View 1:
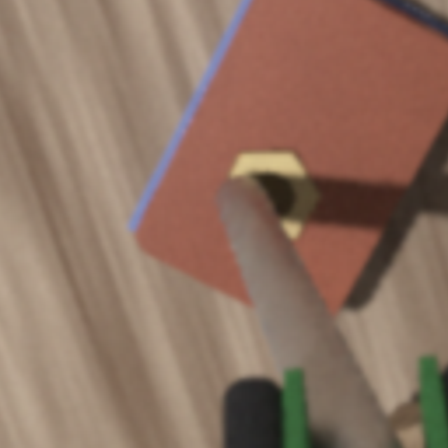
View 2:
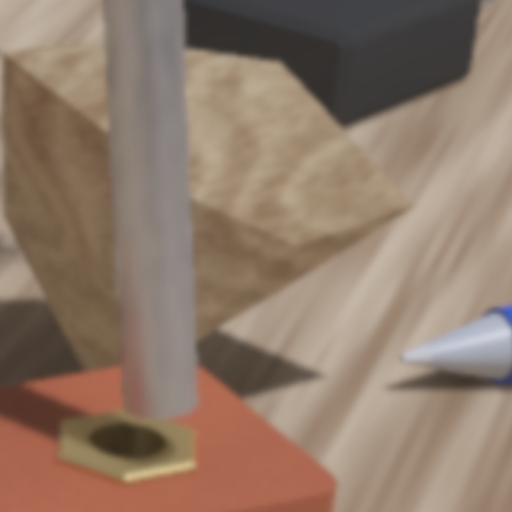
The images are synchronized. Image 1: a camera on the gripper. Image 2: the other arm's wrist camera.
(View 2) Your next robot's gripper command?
Swing the held pipe's rear end 7 degrees right and 3 degrees toward the camera, pivoting on its leading end. Shift the held pipe 3 mm left and 3 mm away from the camera. Then guide it straight in.
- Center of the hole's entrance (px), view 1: [268, 196]
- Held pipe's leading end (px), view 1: [240, 199]
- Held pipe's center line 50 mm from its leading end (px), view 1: [277, 279]
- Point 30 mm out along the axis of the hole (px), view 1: [261, 242]
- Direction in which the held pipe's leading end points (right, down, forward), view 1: [-0.16, -0.29, 0.94]
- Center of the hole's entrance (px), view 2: [127, 440]
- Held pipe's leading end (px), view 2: [160, 405]
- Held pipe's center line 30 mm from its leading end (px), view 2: [147, 121]
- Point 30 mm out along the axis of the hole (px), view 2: [150, 170]
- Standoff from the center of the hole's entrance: 6 mm
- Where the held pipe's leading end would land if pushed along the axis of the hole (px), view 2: [155, 454]
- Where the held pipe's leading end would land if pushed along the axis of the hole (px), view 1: [242, 192]
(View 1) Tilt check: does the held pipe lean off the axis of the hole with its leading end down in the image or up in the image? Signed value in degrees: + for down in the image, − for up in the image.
1
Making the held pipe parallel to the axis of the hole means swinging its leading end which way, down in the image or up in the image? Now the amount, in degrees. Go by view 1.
Up, 1 degree
